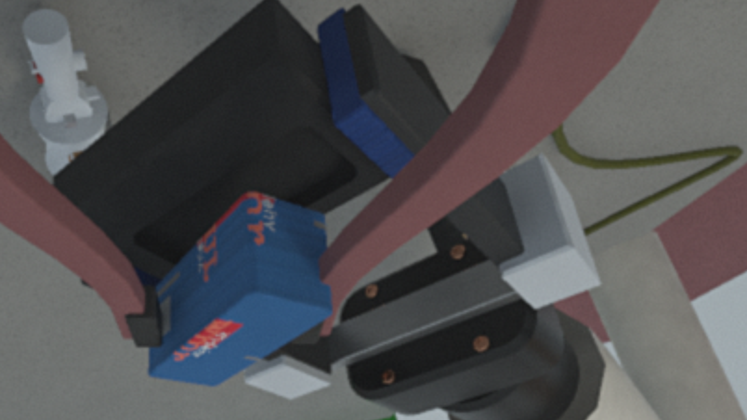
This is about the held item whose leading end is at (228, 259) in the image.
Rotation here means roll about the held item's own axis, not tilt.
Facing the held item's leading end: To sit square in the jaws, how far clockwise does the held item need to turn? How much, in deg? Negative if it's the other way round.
29

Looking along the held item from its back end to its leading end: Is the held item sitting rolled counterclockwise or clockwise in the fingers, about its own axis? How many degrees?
Clockwise, 29°

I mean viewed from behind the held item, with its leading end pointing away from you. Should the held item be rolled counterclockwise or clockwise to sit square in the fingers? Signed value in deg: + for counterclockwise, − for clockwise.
29

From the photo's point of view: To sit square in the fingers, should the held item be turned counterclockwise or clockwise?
Counterclockwise
